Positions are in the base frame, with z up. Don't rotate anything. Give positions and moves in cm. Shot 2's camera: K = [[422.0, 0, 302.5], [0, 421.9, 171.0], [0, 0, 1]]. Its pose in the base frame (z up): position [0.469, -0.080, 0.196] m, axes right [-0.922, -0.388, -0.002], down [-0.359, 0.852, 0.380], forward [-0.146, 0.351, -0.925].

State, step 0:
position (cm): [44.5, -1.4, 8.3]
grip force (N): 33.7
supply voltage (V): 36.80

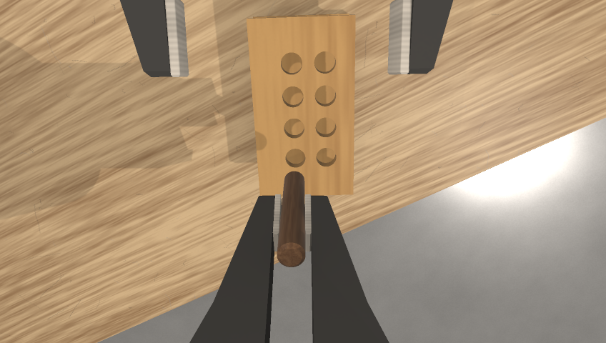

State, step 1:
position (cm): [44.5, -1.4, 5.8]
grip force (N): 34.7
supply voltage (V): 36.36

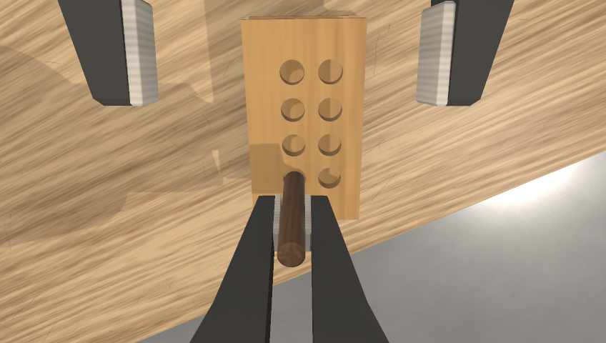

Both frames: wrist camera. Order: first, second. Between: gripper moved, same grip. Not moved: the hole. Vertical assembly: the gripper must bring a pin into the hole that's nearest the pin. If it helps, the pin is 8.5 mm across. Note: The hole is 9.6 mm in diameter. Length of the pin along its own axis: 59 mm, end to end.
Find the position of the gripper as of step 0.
[44.5, -1.4, 8.3]
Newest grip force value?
34.7 N
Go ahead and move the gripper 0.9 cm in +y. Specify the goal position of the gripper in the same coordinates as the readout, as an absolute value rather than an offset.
[44.5, -0.5, 5.8]
